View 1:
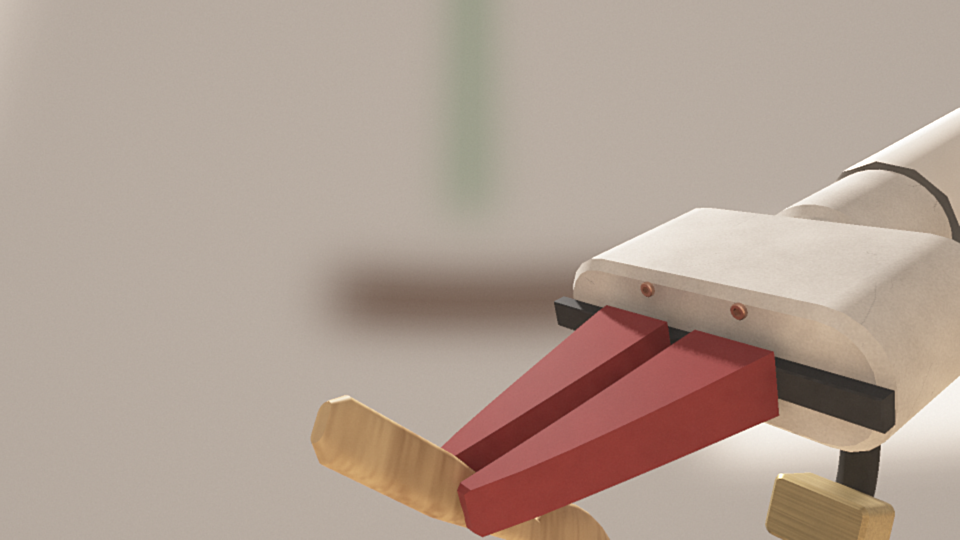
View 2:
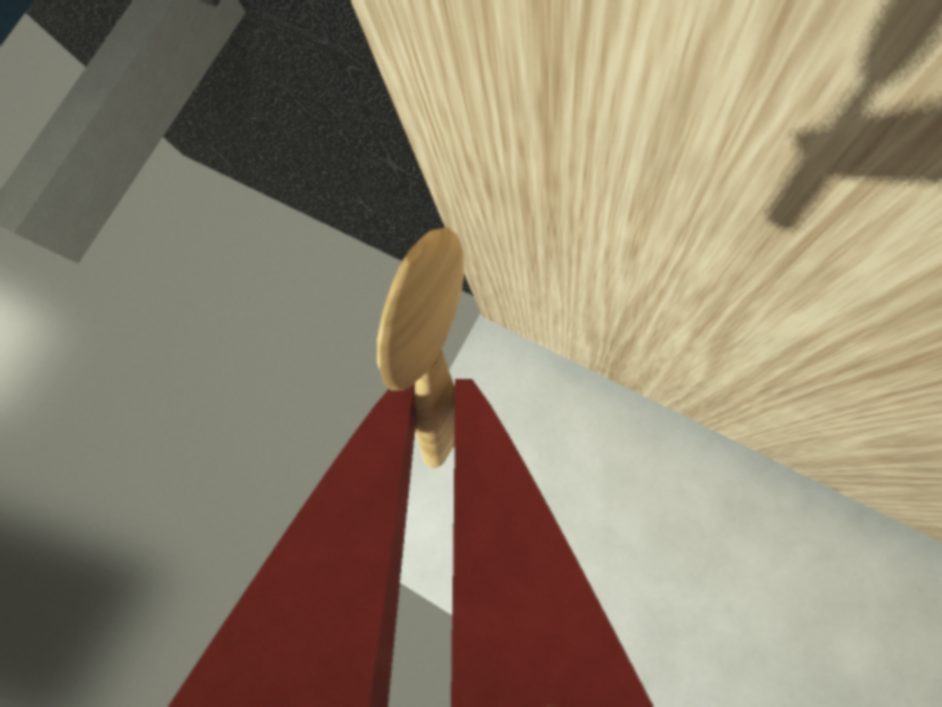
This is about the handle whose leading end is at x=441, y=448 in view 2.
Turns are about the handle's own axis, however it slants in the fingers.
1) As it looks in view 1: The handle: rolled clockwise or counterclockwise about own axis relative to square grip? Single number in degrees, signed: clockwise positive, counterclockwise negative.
-30
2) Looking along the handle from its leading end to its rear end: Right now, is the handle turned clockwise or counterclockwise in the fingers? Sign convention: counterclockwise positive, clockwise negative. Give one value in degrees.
+30
